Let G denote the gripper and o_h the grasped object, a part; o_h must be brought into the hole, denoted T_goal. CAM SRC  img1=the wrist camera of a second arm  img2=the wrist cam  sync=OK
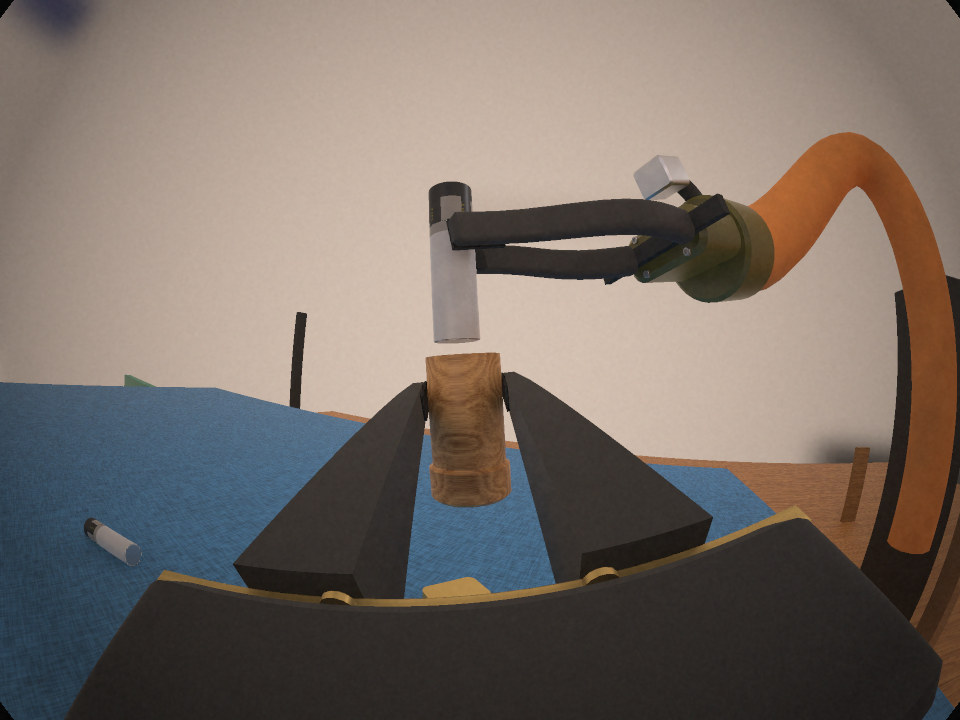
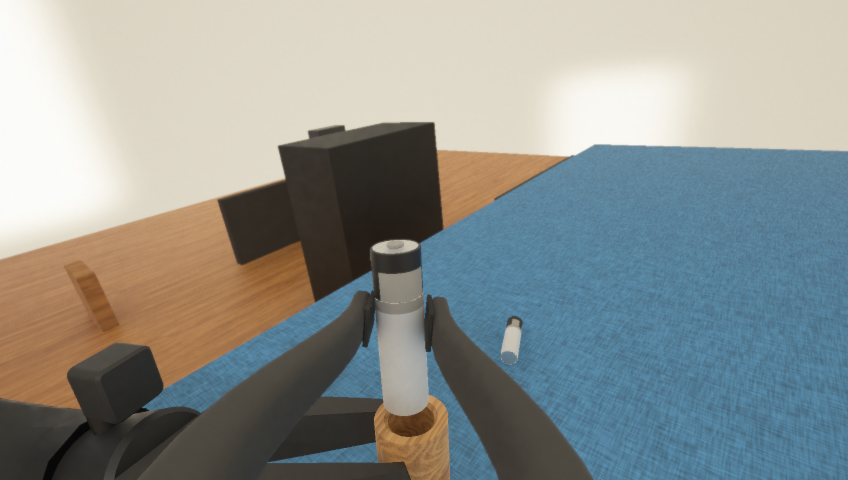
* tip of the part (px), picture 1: [457, 341]
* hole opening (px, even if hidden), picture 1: [462, 355]
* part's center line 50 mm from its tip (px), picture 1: [451, 222]
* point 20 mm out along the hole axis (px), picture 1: [459, 305]
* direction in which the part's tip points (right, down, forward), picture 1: [0.06, 1.00, -0.03]
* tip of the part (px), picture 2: [406, 400]
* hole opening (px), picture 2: [411, 416]
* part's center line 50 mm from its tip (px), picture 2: [398, 285]
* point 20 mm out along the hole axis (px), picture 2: [408, 372]
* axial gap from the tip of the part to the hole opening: 5.5 mm
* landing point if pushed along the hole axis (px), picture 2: [407, 412]
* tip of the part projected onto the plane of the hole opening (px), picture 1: [457, 355]

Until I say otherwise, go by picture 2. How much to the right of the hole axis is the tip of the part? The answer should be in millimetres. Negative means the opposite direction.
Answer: -1.5

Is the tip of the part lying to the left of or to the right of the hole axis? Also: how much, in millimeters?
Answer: left, 1.5 mm

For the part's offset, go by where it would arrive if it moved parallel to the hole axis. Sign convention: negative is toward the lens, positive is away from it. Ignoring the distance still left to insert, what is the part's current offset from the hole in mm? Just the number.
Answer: 2.5

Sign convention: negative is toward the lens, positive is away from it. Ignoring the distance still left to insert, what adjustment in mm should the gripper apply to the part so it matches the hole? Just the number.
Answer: -2.5
